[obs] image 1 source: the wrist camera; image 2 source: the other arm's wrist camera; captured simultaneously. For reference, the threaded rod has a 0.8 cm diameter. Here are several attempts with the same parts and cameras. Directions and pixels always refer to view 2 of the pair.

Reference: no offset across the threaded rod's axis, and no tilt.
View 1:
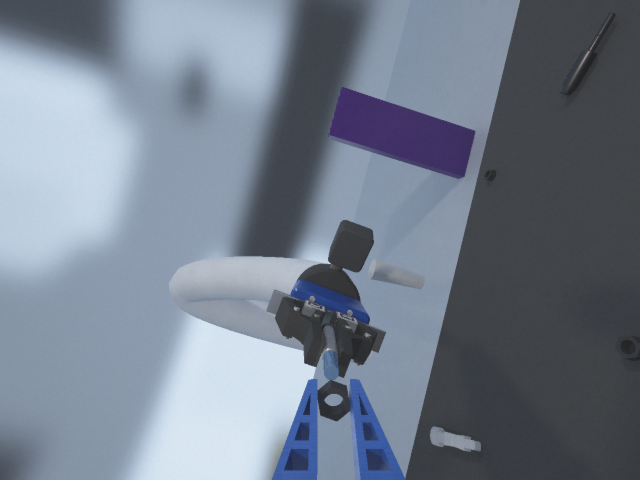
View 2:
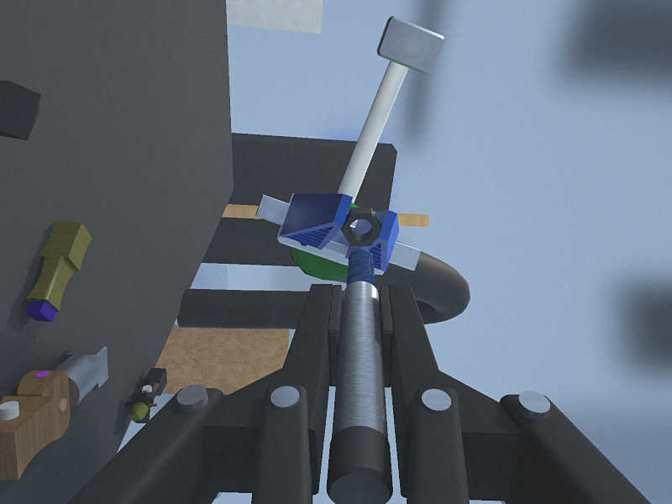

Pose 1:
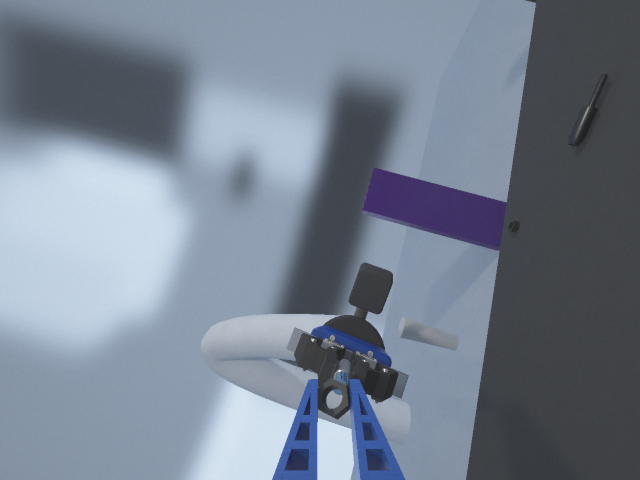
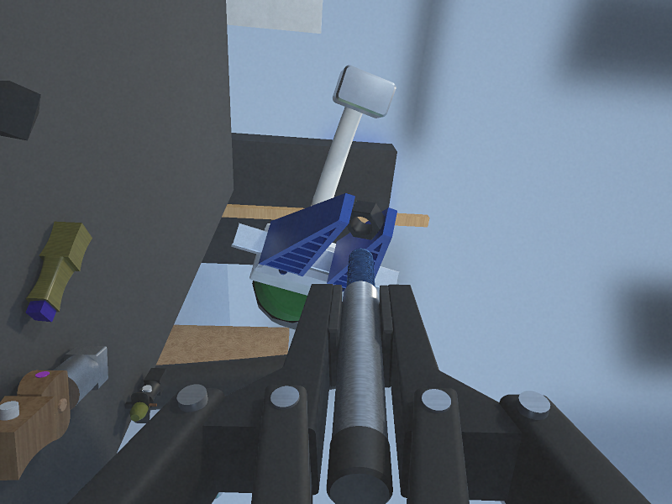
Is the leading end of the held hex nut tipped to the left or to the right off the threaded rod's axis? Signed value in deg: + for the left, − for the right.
18

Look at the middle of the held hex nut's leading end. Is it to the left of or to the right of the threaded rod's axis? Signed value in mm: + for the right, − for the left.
0

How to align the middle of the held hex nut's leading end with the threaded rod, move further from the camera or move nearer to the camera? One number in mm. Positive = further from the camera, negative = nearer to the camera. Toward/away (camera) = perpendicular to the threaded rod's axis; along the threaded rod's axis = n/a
0

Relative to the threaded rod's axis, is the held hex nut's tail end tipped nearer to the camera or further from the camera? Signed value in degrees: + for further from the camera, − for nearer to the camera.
-19
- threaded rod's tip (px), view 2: [360, 259]
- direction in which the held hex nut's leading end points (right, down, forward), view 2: [-0.35, 0.65, -0.67]
